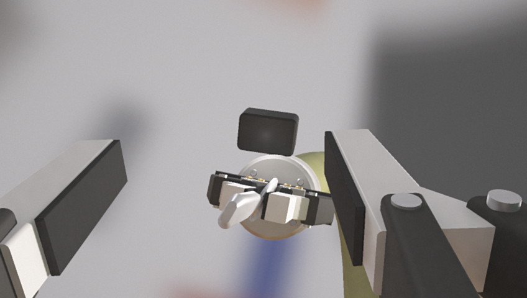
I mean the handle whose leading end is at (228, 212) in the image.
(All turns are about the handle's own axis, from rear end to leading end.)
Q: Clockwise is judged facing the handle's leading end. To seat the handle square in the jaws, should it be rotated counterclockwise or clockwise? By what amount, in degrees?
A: 19° counterclockwise
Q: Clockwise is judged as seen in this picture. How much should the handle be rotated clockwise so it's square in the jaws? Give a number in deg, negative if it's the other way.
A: -19
